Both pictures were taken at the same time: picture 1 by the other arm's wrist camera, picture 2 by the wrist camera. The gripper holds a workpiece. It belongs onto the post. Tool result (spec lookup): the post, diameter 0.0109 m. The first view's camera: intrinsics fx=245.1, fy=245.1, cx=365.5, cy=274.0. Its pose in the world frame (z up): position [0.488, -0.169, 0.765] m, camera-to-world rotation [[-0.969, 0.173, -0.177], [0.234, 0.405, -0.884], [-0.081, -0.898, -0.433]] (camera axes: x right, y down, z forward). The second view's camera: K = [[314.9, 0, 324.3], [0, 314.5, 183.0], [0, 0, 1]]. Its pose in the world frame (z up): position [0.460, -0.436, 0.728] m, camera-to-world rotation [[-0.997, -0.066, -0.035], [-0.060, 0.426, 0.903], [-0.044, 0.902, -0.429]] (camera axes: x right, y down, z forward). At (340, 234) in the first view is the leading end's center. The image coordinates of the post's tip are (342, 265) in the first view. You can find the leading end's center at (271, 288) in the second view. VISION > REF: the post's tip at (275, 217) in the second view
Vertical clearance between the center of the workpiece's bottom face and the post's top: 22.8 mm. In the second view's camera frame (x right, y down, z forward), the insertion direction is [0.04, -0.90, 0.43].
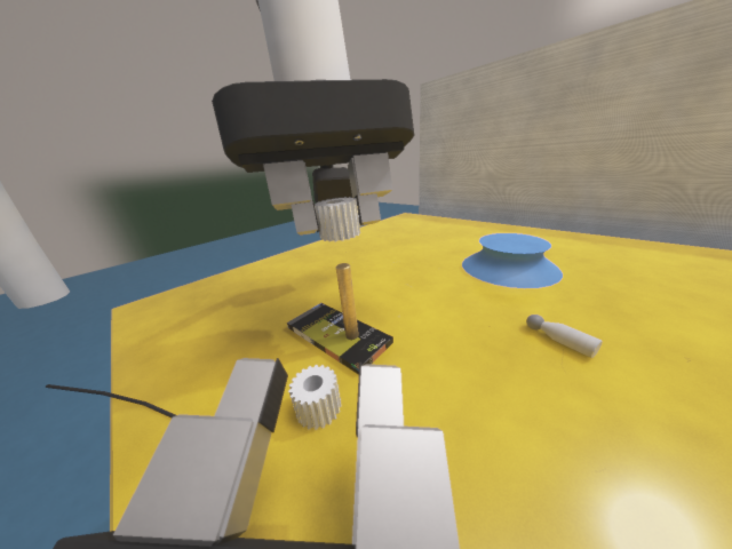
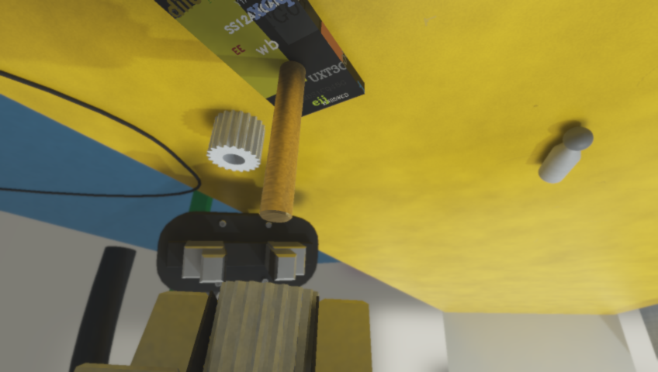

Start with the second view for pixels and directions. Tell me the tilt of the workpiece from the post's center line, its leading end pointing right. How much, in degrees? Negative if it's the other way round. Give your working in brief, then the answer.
Leading end at (271, 288)
20 mm back along its center line: (259, 366)
If it were straight, that would be at (262, 366)
The difference has a component of 2.7 px left
At about 3.75 px/mm, that's 2.7 / 3.75 = 0.7 mm
Its back end leans asin(0.7 / 20) = 2° that way, so its leading end points right
Answer: 2
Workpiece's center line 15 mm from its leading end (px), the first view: (336, 213)
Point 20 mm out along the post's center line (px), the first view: (339, 239)
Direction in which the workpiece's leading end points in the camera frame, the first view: [0.12, 0.89, 0.44]
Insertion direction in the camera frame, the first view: [0.08, 0.90, 0.43]
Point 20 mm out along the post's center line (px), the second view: (268, 279)
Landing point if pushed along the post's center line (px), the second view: (279, 216)
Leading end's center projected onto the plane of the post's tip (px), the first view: (344, 264)
